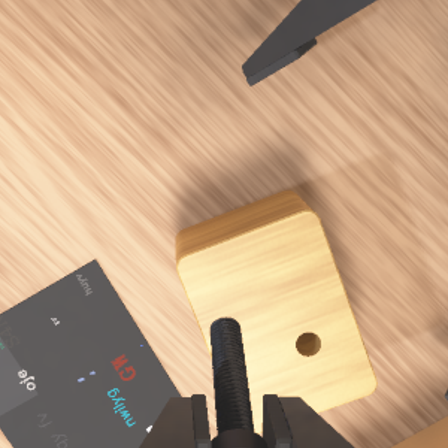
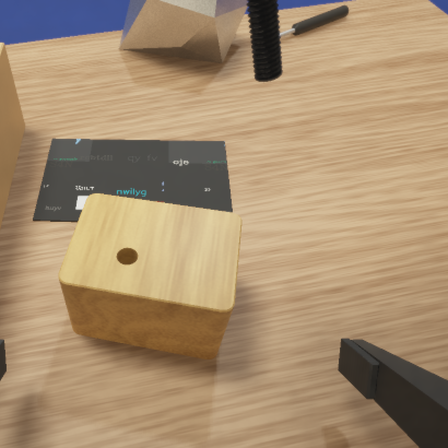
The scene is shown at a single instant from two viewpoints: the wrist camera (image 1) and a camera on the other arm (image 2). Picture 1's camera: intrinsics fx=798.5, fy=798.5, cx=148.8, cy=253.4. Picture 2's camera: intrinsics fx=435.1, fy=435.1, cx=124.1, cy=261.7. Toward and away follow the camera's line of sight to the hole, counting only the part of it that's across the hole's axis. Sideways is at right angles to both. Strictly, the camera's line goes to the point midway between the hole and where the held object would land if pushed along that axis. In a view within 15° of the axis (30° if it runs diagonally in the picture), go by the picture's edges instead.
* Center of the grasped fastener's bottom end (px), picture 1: (225, 328)
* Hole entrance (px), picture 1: (308, 344)
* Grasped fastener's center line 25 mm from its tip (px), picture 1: (234, 424)
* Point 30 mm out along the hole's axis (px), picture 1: (331, 389)
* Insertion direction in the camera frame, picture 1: [0.02, -0.22, 0.97]
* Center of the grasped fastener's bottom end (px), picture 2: (268, 76)
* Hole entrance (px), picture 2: (127, 256)
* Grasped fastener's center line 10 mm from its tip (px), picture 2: (264, 28)
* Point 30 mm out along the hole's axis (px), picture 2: (124, 185)
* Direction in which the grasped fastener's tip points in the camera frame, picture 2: [0.30, 0.69, 0.66]
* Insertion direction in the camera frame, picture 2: [0.03, 0.58, 0.81]
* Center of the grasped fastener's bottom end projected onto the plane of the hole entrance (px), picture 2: (228, 231)
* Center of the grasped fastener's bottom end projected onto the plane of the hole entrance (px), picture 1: (210, 262)

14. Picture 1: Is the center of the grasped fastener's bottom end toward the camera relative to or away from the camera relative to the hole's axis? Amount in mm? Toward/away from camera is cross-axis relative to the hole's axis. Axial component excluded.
Toward, 29 mm

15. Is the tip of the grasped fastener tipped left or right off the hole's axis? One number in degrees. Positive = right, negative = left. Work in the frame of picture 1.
7

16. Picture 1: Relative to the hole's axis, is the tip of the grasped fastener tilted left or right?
Right

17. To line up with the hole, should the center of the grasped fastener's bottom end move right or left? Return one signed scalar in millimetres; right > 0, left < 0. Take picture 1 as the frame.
15

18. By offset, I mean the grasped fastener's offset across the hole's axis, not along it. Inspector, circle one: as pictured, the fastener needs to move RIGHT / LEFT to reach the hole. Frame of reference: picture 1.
Right

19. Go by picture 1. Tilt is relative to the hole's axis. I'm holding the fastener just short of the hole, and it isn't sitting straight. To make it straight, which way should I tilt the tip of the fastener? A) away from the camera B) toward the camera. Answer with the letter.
A

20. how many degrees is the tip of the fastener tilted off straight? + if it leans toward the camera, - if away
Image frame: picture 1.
+18°

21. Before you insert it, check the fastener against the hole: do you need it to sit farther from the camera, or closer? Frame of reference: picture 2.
Closer

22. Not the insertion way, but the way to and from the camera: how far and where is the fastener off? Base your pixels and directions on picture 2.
14 mm too far from the camera

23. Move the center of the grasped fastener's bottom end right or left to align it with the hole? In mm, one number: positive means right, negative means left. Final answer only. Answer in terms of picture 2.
-30
